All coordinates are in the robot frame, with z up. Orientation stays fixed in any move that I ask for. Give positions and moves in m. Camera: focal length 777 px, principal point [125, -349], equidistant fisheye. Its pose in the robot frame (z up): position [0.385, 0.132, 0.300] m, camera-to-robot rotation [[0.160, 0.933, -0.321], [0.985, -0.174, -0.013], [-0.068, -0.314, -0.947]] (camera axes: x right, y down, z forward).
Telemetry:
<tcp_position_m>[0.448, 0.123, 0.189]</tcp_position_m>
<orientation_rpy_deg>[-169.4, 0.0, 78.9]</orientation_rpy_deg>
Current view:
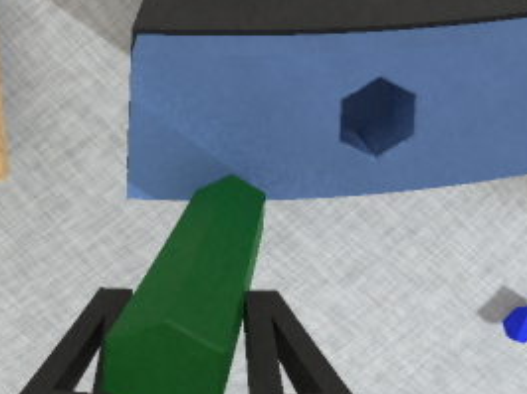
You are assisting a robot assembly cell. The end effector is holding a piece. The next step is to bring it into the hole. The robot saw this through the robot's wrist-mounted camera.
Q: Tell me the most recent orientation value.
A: [-169.4, 0.0, 78.9]
